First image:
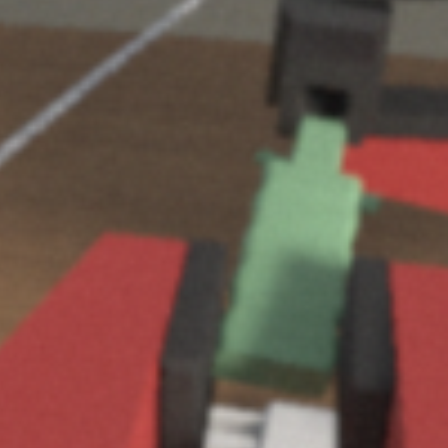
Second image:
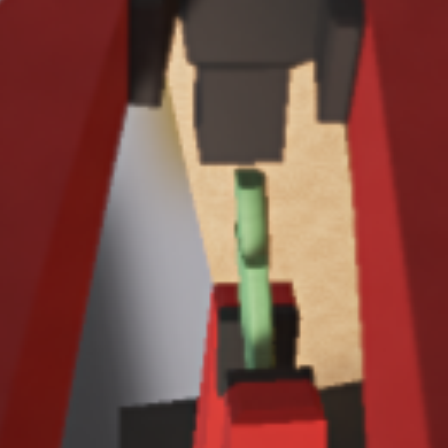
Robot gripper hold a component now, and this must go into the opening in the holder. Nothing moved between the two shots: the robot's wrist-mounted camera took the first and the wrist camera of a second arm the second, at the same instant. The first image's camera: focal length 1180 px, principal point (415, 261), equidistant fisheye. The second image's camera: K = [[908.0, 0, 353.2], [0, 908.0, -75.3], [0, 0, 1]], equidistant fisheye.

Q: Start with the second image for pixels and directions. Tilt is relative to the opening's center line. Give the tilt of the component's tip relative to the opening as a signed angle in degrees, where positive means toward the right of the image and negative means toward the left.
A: -5°

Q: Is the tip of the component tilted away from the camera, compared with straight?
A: No

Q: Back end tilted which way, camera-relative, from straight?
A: Away from the camera.

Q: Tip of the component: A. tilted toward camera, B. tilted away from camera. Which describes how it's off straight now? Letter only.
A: A

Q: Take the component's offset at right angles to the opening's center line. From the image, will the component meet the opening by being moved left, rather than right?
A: Yes
